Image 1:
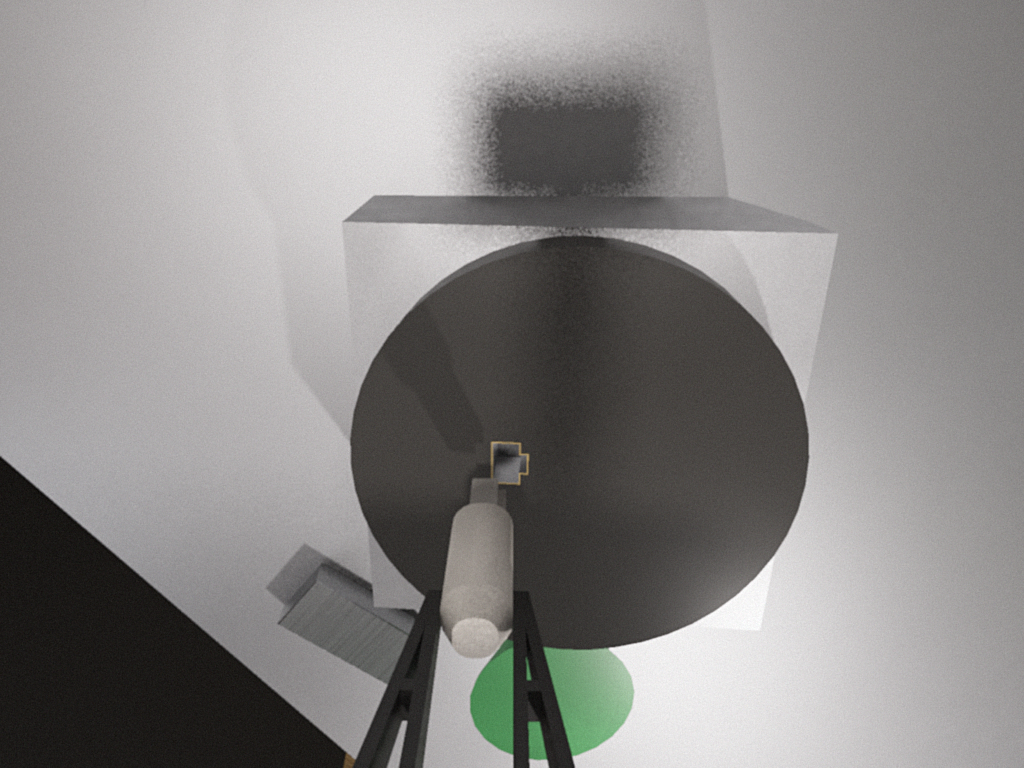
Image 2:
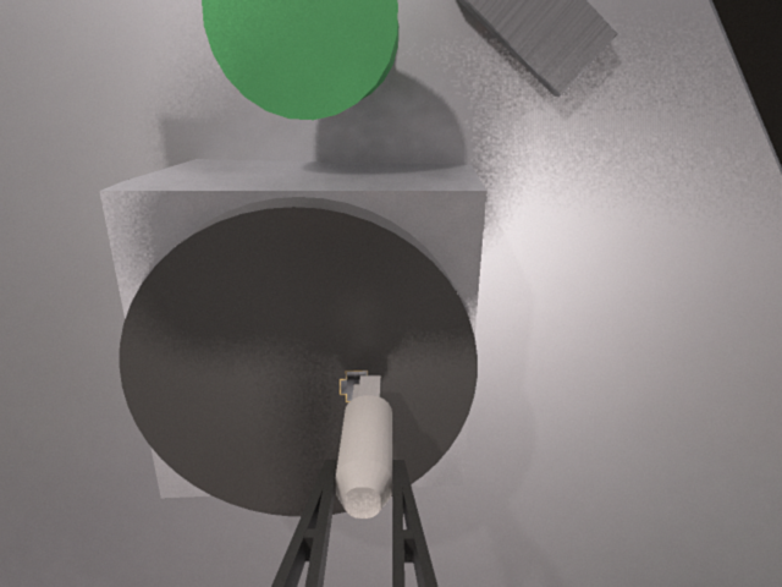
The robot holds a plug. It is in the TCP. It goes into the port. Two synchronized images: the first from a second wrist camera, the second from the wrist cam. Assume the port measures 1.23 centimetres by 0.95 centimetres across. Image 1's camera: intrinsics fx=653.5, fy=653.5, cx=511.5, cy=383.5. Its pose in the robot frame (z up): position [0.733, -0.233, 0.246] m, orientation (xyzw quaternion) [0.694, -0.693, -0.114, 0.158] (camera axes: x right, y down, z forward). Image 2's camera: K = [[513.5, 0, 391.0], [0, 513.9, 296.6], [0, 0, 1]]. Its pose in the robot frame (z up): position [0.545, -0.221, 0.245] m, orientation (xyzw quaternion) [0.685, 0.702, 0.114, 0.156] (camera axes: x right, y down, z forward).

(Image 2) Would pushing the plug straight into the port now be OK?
No. Tilt the plug's tail end 4° right, pivoting on its leading end. Shift the plug 4.7 mm left and 4.6 mm away from the camera. Then guide it straight in.

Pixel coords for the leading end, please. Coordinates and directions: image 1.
[485, 497]

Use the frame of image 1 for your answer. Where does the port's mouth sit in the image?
[505, 463]

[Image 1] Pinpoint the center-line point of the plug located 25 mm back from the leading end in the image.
[481, 555]

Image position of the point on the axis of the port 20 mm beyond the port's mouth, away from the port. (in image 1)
[499, 502]

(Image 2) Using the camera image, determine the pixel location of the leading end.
[370, 390]

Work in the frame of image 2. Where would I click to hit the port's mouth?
[356, 386]

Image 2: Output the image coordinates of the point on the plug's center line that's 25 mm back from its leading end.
[367, 437]

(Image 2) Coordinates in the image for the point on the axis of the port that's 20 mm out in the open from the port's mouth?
[357, 419]

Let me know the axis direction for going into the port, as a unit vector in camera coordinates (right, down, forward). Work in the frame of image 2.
[-0.07, -0.38, 0.92]

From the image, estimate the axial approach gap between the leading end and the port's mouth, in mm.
10.4

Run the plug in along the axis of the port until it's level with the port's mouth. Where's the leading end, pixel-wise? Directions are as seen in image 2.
[369, 374]

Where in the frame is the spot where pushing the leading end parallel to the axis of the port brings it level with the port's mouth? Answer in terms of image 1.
[489, 477]

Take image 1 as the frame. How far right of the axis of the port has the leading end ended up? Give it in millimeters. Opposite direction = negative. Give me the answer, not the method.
-3.8

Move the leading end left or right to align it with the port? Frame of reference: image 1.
Right

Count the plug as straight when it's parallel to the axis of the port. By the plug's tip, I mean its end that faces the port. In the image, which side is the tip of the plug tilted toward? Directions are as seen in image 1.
Left

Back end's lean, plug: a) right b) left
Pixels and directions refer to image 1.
a
